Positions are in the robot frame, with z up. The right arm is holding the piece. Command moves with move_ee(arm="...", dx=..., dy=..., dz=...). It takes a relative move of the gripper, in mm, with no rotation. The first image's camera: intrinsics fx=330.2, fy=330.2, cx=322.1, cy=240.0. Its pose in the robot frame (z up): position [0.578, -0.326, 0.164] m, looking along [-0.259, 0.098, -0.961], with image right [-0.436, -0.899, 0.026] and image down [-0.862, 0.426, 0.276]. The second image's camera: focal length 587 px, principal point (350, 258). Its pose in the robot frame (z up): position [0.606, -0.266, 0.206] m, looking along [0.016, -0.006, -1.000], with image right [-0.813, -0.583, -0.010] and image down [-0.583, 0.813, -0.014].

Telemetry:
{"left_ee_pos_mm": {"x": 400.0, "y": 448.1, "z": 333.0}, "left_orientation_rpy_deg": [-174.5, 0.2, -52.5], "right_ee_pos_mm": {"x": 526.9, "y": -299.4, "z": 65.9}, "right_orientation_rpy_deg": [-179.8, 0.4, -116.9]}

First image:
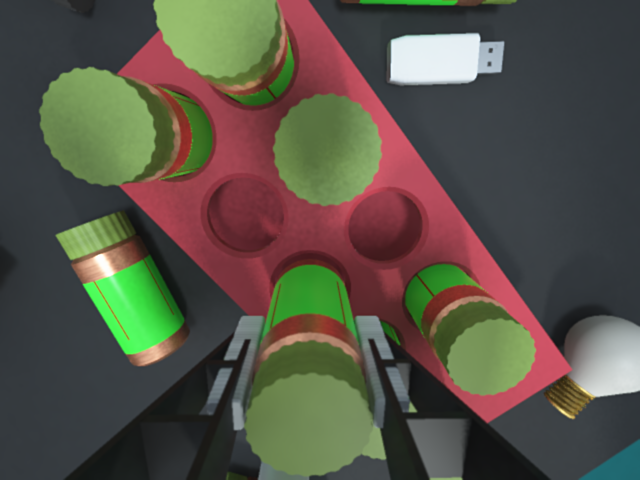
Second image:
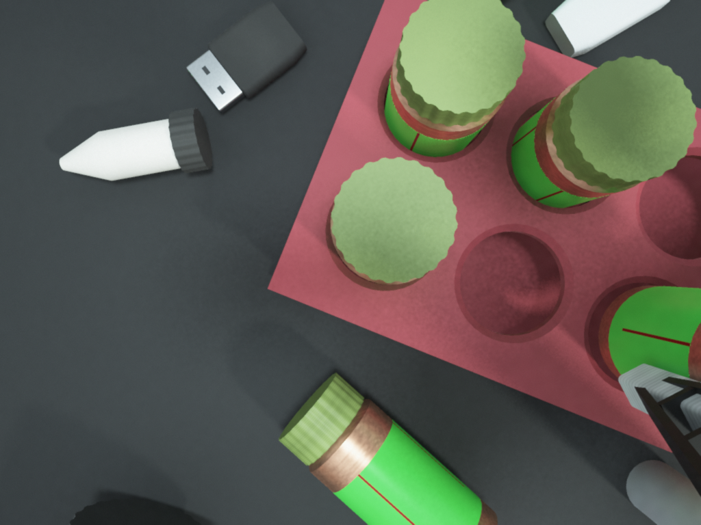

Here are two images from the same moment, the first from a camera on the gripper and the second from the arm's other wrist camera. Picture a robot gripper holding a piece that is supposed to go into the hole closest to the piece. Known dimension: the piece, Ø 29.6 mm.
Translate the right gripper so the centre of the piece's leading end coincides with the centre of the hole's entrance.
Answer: move_ee(arm="right", dx=0.0, dy=0.0, dz=-1.6)

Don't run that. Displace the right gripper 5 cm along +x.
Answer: move_ee(arm="right", dx=50.0, dy=0.0, dz=0.0)
